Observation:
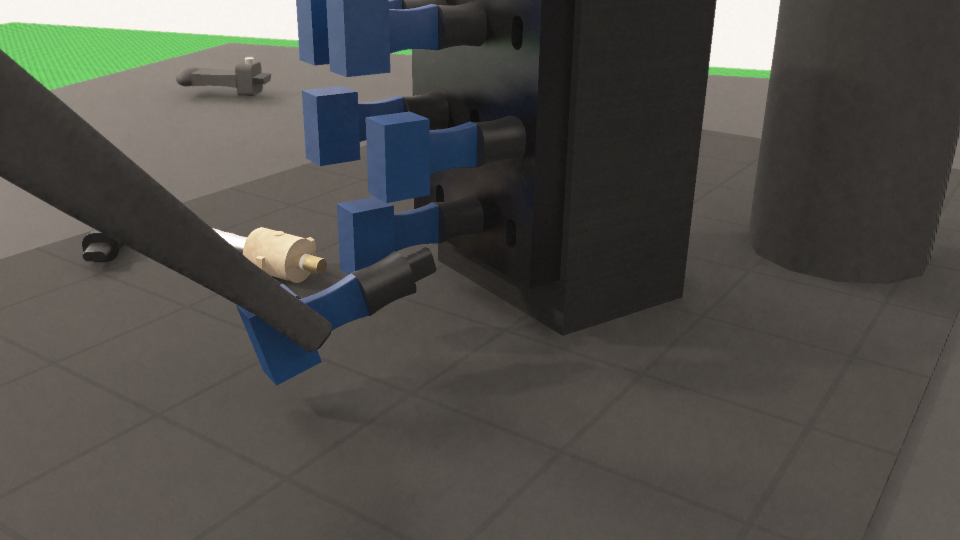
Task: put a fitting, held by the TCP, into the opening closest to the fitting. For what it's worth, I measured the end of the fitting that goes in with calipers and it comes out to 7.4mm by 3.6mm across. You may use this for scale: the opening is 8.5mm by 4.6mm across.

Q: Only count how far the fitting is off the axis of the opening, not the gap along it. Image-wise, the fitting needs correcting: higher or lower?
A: Higher

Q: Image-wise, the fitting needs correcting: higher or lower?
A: Higher

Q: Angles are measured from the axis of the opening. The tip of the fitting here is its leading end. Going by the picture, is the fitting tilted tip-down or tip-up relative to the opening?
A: tip-up

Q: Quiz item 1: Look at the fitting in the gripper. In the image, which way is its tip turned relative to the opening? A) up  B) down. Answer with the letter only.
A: A

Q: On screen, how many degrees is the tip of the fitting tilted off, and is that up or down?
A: 12.1°, up

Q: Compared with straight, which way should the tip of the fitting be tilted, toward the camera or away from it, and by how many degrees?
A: Away from the camera, 7.7°

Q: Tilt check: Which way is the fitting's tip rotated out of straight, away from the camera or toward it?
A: The tip is rotated 7.7° toward the camera.

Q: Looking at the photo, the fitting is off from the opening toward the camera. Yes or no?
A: Yes

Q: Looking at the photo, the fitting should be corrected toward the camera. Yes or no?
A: No
